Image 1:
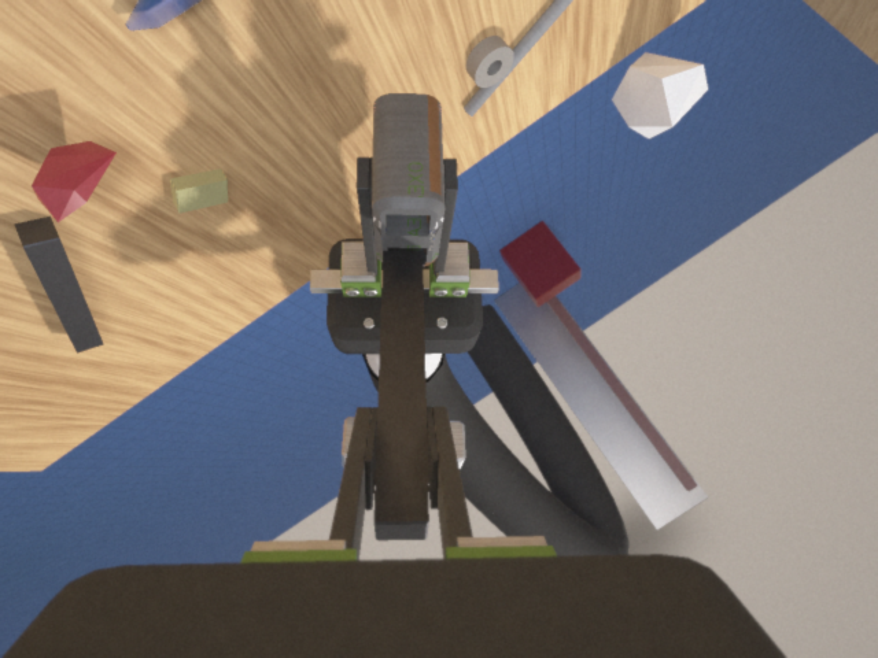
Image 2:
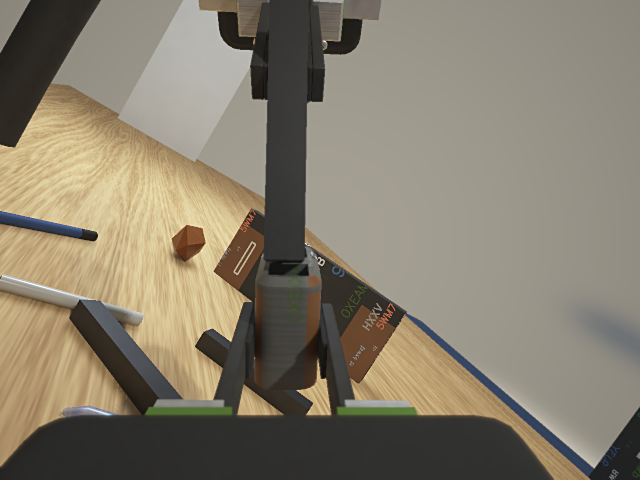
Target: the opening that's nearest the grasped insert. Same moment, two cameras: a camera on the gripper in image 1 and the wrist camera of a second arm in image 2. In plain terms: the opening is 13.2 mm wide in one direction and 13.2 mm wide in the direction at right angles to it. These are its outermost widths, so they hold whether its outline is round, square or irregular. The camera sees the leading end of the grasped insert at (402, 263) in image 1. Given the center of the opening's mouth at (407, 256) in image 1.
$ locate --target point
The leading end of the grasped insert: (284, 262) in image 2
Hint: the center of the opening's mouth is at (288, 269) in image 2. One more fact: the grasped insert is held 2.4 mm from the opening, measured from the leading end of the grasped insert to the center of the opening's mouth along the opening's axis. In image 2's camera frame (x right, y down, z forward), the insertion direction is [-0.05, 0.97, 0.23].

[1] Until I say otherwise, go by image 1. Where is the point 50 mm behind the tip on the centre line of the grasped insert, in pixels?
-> (402, 391)

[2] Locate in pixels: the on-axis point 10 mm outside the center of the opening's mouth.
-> (407, 283)

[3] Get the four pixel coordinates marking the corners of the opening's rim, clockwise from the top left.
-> (387, 247), (427, 247), (425, 264), (388, 264)

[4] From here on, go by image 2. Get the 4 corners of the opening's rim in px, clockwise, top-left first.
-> (269, 262), (307, 263), (309, 275), (267, 274)

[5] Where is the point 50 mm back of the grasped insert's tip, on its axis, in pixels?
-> (287, 115)

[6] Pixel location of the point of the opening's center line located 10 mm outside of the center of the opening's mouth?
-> (289, 239)

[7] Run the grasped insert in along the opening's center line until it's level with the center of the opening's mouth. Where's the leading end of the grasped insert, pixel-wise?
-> (284, 269)

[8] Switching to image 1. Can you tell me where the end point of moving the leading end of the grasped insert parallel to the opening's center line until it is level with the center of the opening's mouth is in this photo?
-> (402, 256)

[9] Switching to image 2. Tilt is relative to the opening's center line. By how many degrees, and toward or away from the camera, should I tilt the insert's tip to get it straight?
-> 19 degrees, away from the camera.

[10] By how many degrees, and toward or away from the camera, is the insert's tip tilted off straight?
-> 19 degrees, toward the camera.

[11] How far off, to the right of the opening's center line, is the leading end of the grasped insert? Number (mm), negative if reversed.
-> -1.5

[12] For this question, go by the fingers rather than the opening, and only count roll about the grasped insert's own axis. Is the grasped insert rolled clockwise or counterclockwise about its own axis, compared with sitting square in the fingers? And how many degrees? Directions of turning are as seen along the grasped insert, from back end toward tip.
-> 0 degrees

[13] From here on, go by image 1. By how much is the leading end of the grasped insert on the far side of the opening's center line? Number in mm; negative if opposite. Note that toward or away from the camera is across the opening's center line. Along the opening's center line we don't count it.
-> 0.2
